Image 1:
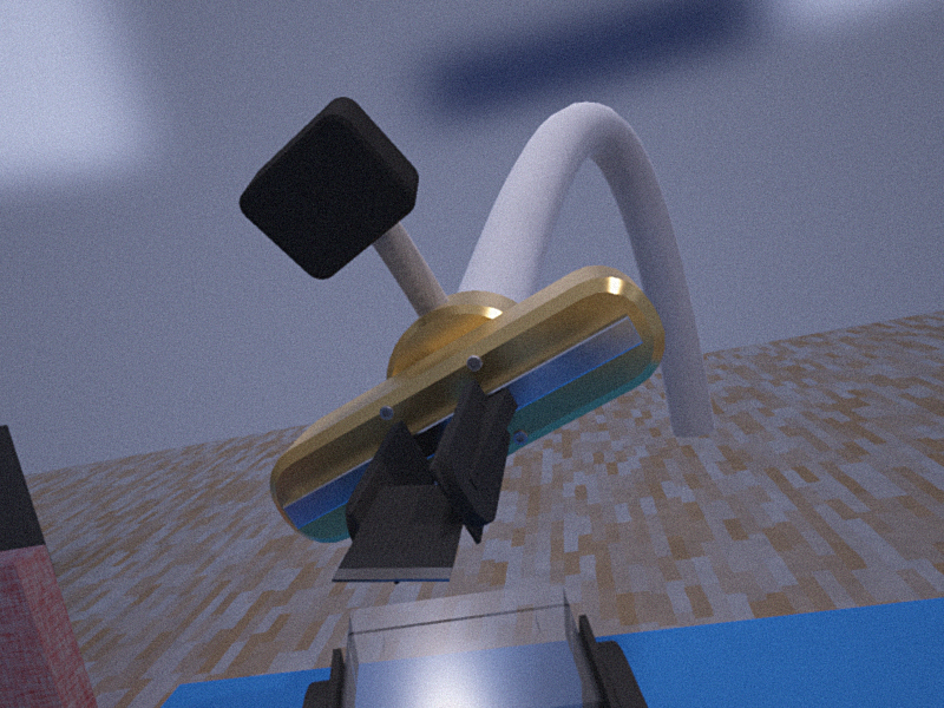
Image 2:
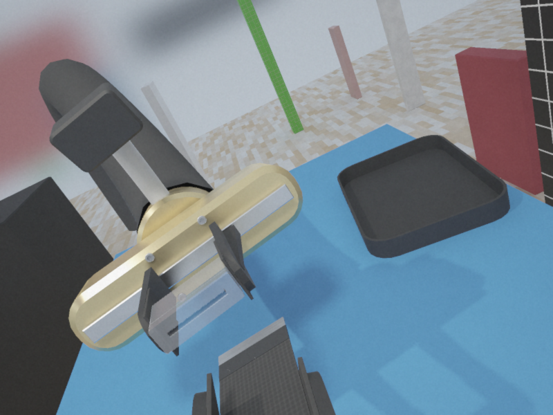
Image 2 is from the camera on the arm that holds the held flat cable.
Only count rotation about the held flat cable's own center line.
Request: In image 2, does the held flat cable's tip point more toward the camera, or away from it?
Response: away
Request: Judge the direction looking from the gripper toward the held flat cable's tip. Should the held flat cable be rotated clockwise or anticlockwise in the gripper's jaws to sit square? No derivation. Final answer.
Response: clockwise
